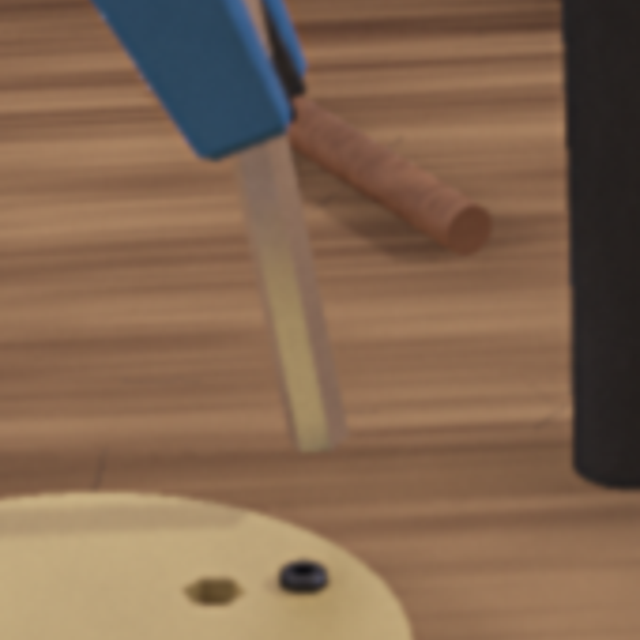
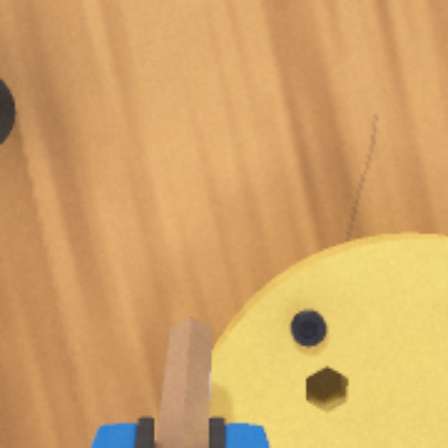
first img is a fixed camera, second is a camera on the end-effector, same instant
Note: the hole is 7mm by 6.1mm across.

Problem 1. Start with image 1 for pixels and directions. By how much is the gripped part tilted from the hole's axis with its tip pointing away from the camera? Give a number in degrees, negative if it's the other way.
0
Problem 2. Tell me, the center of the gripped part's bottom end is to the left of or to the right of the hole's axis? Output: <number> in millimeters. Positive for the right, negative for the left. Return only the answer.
11.9
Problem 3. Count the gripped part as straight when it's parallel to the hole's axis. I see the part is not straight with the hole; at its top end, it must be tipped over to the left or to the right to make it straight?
It must be tipped to the right.
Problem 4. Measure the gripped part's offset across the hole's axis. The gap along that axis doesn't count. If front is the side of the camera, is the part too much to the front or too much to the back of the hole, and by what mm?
Too much to the back, 18.2 mm.
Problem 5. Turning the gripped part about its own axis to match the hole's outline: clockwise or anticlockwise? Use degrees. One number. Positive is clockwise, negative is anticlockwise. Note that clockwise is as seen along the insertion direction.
0
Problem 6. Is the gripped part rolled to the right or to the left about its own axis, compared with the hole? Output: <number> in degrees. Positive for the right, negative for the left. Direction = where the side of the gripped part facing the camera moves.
0
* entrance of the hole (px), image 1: (213, 591)
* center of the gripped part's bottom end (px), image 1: (320, 442)
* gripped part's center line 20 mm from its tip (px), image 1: (286, 277)
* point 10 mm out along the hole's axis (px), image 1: (211, 507)
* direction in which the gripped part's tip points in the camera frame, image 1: [0.20, 0.94, 0.27]
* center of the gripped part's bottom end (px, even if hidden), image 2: (191, 338)
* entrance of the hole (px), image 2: (327, 389)
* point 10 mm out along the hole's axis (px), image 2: (332, 405)
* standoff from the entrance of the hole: 8.3 mm
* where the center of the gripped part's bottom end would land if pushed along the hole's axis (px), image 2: (193, 328)
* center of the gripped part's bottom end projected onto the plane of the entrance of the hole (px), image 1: (321, 510)
